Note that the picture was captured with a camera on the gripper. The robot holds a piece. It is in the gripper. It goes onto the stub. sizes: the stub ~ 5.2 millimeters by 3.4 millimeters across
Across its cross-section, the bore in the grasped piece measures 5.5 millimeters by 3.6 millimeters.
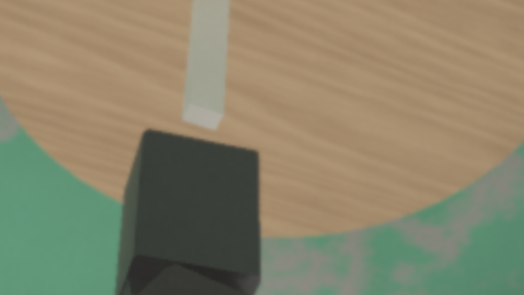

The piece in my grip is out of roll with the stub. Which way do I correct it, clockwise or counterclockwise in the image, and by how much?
Clockwise, by 6°.

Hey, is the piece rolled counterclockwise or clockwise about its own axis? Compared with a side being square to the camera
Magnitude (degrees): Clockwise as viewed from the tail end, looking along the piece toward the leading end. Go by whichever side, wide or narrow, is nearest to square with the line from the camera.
Clockwise, 13 degrees
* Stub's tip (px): (202, 117)
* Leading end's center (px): (190, 172)
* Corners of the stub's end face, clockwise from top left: (189, 103), (223, 114), (215, 130), (181, 119)
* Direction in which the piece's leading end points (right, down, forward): [-0.02, -0.70, 0.71]
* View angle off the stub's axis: 41 degrees
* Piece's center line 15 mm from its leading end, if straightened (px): (184, 253)
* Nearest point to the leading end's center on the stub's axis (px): (198, 175)
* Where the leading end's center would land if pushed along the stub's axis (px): (194, 114)
